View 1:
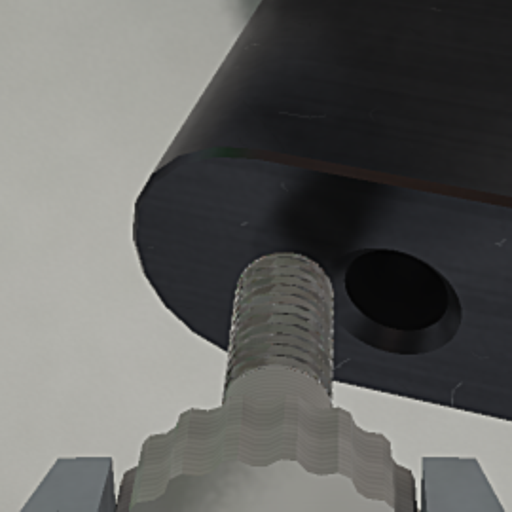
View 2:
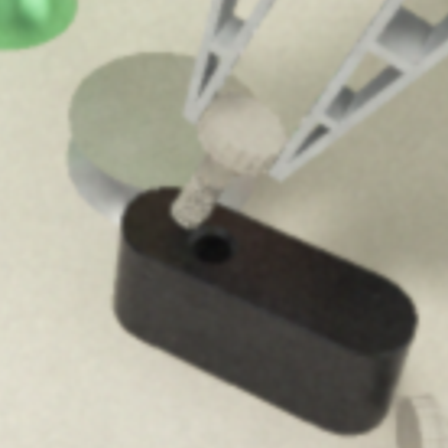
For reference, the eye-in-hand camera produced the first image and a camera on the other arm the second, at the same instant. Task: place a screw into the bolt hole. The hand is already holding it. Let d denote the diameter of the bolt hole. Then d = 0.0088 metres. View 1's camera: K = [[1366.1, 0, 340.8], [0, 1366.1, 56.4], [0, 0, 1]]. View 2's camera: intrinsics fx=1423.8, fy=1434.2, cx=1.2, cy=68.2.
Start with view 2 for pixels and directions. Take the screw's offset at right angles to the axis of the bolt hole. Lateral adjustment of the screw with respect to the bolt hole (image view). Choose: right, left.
Right
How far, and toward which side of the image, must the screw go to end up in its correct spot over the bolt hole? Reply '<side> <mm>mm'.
right 7mm
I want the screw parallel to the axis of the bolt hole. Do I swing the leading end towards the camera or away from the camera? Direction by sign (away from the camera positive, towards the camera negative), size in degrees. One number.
6
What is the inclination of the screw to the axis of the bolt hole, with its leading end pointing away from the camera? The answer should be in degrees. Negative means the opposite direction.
-6
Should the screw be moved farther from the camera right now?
No
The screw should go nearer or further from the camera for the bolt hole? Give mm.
Nearer, 4 mm.
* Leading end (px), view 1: [284, 292]
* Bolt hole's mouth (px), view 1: [391, 302]
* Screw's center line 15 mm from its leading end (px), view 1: [276, 411]
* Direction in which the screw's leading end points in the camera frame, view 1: [0.00, -0.40, 0.92]
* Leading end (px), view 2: [186, 215]
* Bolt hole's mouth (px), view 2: [213, 244]
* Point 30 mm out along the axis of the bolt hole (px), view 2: [228, 154]
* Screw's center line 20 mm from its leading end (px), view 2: [224, 158]
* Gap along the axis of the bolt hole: 3 mm
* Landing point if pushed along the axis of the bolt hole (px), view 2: [185, 225]
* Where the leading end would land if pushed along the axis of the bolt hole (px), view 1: [297, 265]
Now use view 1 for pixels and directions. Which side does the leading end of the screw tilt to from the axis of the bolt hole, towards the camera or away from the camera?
Away
